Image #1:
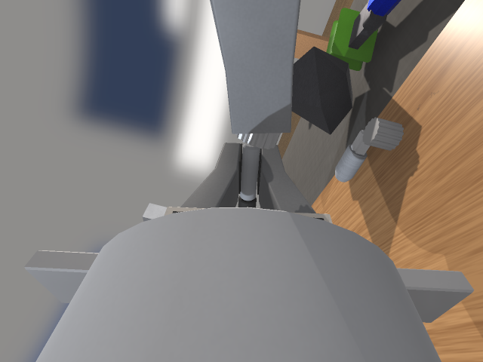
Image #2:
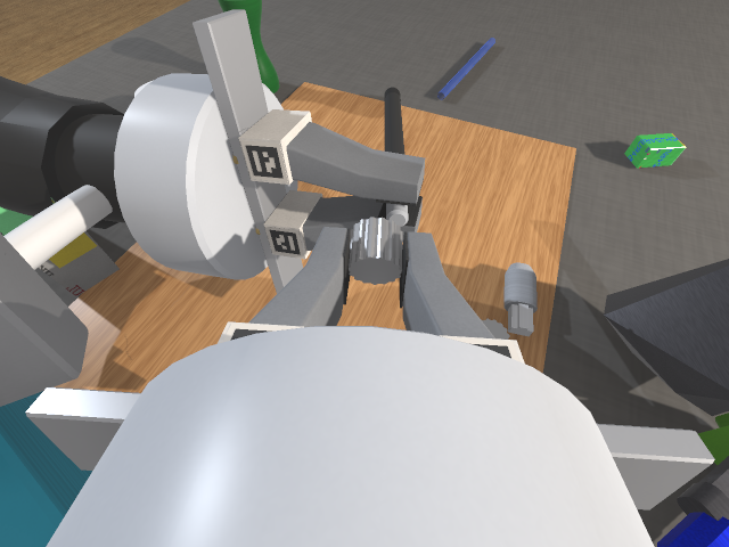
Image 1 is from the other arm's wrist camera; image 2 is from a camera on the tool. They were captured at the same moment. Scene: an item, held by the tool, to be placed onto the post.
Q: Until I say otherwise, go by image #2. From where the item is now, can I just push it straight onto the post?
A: No. Tilt the item's back end 2° right and 14° to the near side, pivoting on its leading end. Shift the item 0.7 cm right and 0.1 cm to the near side. Then push it straight on.
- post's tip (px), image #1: (251, 144)
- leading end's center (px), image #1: (255, 138)
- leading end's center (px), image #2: (377, 232)
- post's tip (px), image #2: (397, 220)
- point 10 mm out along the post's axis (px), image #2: (397, 238)
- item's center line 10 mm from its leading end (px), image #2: (375, 256)
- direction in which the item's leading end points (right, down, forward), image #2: [0.05, -0.84, 0.53]
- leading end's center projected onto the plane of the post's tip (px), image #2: (377, 223)
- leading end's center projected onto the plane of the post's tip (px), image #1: (254, 150)
